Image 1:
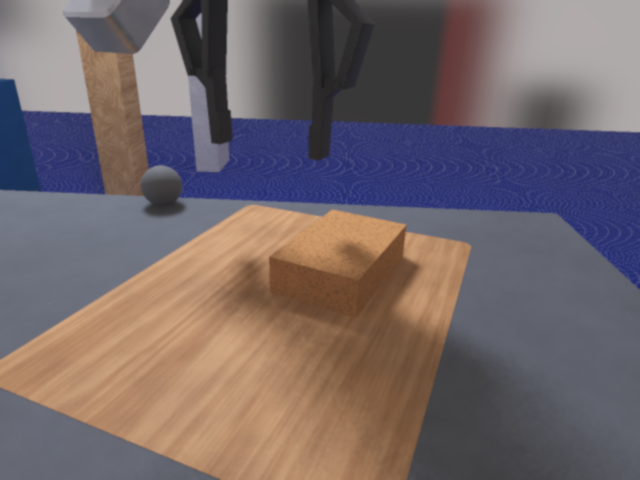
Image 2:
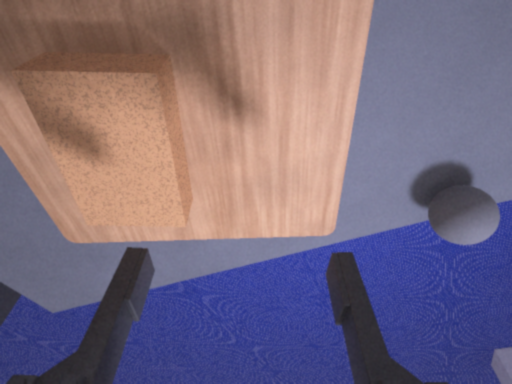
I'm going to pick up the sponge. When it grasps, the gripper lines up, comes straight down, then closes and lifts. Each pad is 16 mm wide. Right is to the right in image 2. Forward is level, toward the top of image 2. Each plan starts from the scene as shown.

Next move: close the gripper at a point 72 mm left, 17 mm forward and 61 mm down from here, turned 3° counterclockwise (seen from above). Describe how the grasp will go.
It's held firmly, and lifts cleanly.

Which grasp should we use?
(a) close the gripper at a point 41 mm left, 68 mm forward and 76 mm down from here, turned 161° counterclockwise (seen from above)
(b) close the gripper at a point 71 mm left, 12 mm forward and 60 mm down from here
(b)

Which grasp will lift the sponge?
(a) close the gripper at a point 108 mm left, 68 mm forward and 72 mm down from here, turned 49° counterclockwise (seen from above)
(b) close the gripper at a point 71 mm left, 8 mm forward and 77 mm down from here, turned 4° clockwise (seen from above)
(b)

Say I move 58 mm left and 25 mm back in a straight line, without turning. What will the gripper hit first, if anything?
Nothing

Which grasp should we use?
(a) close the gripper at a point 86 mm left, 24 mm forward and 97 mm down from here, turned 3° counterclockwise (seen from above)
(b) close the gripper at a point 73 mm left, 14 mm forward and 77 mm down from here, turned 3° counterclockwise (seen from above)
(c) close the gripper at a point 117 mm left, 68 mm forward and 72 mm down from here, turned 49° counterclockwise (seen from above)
(b)

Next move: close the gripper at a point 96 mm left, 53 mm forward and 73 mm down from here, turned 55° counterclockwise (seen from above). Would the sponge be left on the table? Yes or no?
Yes
